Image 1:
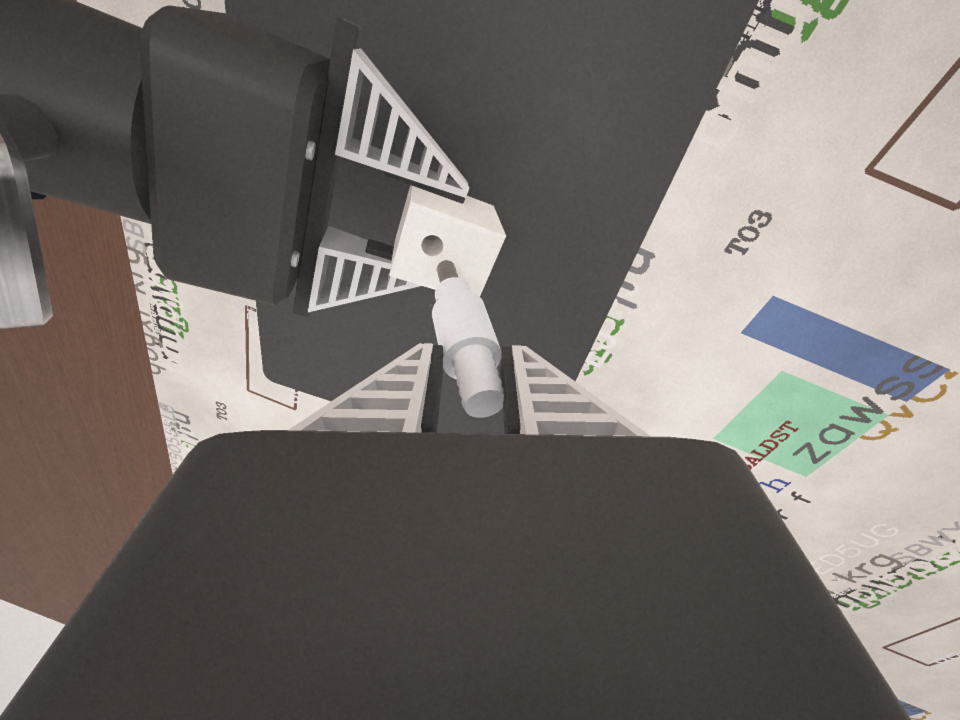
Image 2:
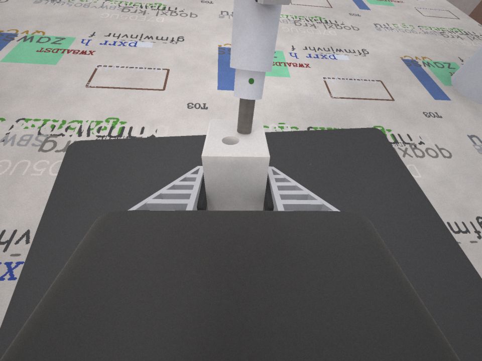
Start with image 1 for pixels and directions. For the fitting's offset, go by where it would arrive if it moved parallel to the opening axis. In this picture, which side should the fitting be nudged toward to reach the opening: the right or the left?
It should be nudged toward the left.

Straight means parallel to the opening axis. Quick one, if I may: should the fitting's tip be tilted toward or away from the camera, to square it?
Away

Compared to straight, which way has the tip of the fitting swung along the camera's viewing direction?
Toward the camera

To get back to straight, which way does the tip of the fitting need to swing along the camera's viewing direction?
Away from the camera

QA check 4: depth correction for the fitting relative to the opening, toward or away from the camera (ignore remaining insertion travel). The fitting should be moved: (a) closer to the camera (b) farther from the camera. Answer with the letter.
a

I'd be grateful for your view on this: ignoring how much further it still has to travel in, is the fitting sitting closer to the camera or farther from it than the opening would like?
farther

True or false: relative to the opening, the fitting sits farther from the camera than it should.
True

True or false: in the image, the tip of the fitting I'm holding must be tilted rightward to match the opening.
True
